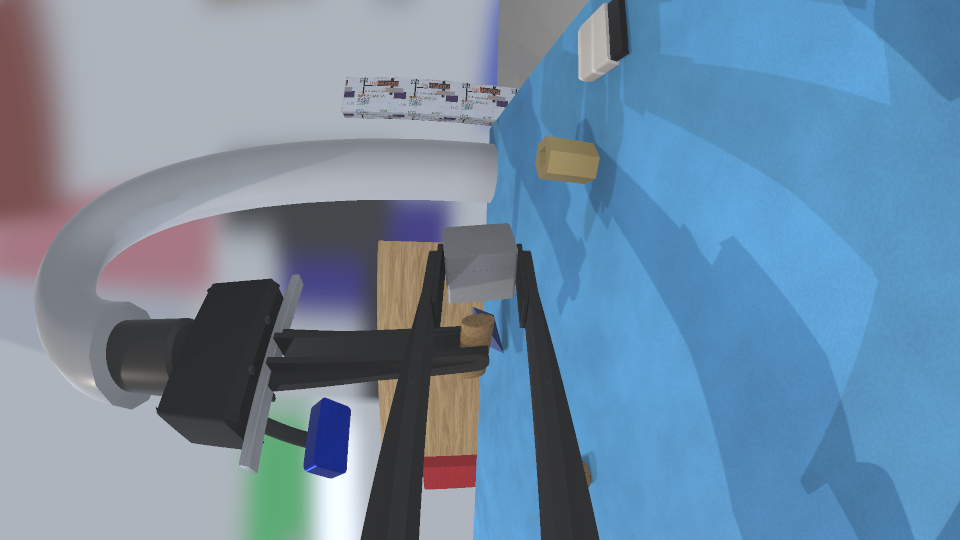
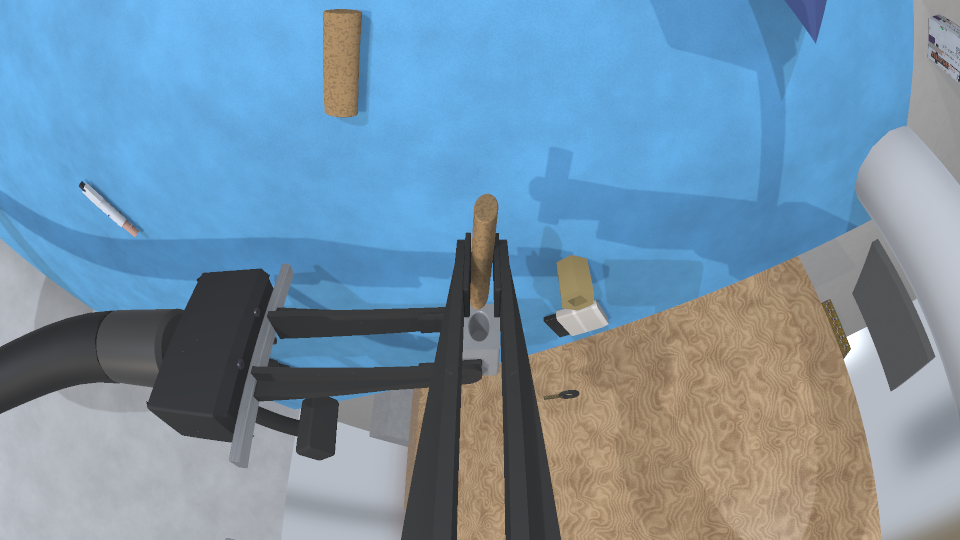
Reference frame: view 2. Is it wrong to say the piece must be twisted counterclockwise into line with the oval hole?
No
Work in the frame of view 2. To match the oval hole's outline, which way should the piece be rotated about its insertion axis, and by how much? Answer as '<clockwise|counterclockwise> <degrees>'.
counterclockwise 6
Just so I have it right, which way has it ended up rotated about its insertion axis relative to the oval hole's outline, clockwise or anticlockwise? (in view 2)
Clockwise
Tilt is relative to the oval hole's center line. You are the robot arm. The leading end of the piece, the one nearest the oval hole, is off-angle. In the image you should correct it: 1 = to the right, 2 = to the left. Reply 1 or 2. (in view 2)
1
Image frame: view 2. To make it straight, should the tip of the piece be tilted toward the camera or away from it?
The tip should be tilted 5° toward the camera.
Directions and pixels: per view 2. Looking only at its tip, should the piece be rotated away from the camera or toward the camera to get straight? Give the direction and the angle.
Toward the camera, 5°
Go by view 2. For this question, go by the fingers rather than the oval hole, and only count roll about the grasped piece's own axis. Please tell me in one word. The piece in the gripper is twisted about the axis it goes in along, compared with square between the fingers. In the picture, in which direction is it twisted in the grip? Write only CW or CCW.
CW
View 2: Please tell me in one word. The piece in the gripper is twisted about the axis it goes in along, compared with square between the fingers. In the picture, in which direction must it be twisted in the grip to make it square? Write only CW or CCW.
CCW
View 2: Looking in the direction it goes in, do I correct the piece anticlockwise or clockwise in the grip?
anticlockwise
